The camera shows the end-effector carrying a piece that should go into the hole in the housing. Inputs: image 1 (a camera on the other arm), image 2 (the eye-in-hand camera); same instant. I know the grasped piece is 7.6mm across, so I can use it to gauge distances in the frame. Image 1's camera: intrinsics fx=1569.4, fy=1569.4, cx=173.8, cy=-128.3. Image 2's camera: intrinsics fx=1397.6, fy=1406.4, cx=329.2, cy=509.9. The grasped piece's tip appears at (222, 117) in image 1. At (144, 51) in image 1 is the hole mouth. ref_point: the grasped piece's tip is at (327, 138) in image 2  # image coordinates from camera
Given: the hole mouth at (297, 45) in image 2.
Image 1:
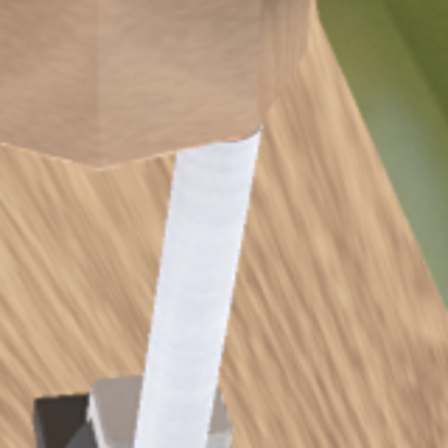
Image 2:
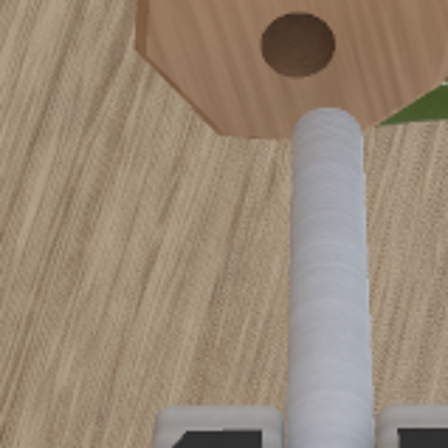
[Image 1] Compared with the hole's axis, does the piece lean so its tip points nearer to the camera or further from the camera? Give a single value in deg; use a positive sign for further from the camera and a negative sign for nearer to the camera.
-1
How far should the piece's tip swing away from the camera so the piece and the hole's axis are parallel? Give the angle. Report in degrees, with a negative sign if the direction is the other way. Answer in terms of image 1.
1
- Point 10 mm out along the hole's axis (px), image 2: (301, 104)
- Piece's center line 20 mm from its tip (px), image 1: (196, 278)
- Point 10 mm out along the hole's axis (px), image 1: (144, 138)
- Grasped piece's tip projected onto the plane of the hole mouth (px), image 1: (224, 58)
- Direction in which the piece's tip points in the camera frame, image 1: [0.12, -0.88, -0.46]
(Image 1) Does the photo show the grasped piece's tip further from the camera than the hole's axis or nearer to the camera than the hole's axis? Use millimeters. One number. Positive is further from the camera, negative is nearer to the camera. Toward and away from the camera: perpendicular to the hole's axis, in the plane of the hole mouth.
-1.0
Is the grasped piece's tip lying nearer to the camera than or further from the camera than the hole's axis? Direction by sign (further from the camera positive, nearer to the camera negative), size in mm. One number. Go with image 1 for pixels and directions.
-1.0
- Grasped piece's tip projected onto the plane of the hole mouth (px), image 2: (324, 100)
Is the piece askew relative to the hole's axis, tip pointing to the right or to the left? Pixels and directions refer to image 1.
Right
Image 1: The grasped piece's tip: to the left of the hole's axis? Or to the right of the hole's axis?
Right
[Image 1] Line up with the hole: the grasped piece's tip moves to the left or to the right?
Left
